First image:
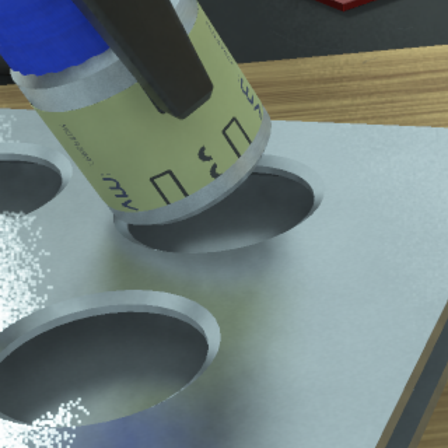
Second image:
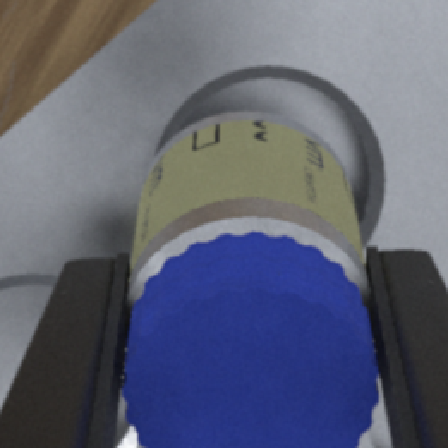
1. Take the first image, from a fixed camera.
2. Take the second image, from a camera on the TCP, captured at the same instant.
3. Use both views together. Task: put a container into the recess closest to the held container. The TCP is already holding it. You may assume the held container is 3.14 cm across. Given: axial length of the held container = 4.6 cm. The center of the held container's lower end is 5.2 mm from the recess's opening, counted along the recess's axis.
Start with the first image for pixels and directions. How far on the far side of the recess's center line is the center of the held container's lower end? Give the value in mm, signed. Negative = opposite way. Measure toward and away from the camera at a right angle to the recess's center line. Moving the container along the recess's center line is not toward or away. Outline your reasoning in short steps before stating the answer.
Leading end at (195, 169), recess at (219, 200)
Gap along the axis ≈ 5.2 mm
Pushed straight in, it lands at (200, 196)
Its miss has a component of 7.6 px to the far side
Scale that way ≈ 2.58 px/mm
Offset = 7.6 / 2.58 = 2.9 mm
Answer: 2.9
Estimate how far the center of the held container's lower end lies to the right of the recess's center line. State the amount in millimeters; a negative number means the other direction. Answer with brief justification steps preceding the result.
Leading end at (195, 169), recess at (219, 200)
Gap along the axis ≈ 5.2 mm
Pushed straight in, it lands at (200, 196)
Its miss has a component of 18.5 px left
Scale that way ≈ 5.87 px/mm
Offset = 18.5 / 5.87 = 3.2 mm
Answer: -3.2
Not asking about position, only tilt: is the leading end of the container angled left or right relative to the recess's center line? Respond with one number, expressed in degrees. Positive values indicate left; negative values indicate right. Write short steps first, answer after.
Leading end at (195, 169)
20 mm back along its center line: (135, 81)
If it were straight, that would be at (177, 62)
The difference has a component of 44.3 px left
At about 6.16 px/mm, that's 44.3 / 6.16 = 7.2 mm
Its rear end leans asin(7.2 / 20) = 21° that way, so its leading end points right
Answer: -21
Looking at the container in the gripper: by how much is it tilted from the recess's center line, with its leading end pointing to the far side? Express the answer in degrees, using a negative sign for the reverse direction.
6
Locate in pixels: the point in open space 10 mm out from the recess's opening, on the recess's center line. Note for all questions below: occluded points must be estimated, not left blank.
(211, 148)
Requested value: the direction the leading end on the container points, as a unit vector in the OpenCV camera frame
[0.37, 0.72, 0.59]
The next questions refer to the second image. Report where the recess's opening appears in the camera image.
(269, 183)
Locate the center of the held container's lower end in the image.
(246, 200)
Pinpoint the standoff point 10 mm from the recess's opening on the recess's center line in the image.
(275, 192)
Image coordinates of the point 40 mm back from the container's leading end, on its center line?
(250, 364)
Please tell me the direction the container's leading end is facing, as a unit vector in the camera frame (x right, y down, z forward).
[-0.03, -0.45, 0.89]
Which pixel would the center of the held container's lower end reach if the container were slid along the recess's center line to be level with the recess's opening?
(244, 195)
